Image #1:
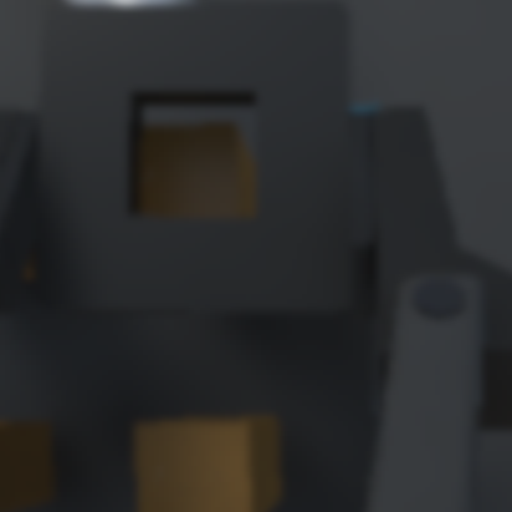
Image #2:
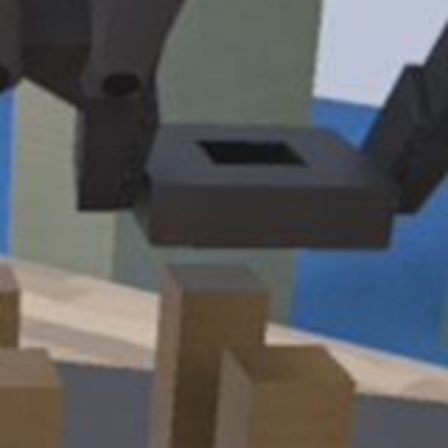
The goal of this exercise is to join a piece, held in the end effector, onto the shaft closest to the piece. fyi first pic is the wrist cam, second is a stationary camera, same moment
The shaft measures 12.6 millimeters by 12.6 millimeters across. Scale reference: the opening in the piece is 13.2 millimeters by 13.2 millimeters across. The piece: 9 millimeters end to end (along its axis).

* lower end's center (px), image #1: (201, 164)
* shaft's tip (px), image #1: (183, 176)
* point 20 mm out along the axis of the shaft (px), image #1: (157, 144)
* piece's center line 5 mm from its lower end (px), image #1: (196, 158)
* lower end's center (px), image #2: (243, 213)
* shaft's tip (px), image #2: (215, 276)
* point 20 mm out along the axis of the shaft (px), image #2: (227, 136)
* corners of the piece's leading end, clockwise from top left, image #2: (112, 179), (324, 182), (393, 251), (149, 248)
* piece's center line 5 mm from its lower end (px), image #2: (247, 178)
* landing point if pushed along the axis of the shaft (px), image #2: (237, 276)
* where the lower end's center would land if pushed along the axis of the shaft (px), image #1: (211, 178)

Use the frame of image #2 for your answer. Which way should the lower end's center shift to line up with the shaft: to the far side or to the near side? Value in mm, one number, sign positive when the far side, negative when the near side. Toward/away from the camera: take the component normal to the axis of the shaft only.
-0.6

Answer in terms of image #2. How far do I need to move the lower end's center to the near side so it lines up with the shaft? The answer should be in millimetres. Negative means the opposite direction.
0.6

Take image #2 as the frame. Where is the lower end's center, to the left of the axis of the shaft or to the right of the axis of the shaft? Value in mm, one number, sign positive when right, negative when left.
3.2

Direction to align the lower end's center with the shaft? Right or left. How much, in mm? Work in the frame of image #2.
left, 3.2 mm

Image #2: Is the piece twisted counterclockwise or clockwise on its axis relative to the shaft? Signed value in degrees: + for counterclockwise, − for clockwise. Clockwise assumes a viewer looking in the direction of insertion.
-2

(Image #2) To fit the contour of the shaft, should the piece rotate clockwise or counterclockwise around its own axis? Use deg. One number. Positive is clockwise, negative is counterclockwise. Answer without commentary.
-2

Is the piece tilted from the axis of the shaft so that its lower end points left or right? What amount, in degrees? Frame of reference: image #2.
left, 1°

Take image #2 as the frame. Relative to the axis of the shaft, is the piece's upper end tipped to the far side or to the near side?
near side

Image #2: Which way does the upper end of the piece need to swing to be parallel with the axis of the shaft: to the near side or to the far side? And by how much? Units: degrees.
far side, 2°

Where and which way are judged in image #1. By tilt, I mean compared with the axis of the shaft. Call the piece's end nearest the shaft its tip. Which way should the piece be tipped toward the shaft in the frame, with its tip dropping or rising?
dropping

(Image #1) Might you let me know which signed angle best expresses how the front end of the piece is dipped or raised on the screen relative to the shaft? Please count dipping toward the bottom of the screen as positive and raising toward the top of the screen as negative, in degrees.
-2°
